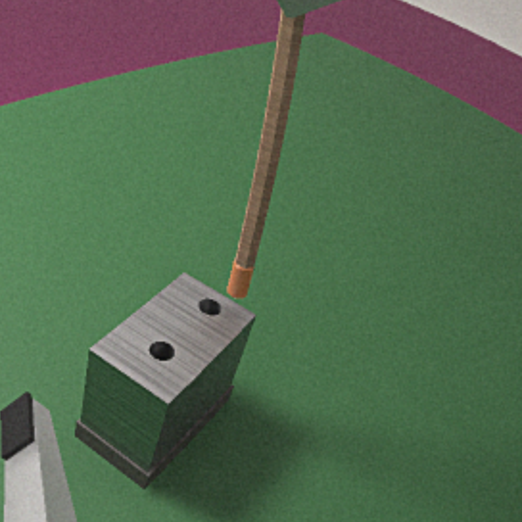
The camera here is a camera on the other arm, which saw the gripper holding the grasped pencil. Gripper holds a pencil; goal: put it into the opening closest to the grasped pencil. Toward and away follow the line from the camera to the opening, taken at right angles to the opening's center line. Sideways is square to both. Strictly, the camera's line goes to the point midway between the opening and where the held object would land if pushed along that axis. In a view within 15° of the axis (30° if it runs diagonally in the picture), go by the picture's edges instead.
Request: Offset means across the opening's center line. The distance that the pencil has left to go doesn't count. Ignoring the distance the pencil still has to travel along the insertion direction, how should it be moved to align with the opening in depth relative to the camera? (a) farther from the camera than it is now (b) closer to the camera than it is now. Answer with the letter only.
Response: b
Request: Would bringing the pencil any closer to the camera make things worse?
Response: No
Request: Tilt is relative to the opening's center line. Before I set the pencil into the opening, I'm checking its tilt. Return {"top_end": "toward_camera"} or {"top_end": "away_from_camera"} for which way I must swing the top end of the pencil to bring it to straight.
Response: {"top_end": "toward_camera"}
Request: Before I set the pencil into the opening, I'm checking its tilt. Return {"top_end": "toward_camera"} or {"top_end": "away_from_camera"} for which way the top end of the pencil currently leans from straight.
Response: {"top_end": "away_from_camera"}
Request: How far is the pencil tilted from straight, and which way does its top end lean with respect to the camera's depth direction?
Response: 4 degrees, top end away from the camera
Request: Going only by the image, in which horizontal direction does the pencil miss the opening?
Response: Rightward
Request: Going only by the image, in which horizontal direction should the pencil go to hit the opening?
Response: Leftward
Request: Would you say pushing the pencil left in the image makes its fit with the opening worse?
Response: No
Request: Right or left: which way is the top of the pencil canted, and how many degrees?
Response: Left, 2 degrees
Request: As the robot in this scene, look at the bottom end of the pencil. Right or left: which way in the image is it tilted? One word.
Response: right
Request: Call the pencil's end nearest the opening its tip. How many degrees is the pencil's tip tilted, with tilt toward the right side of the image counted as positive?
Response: 2°
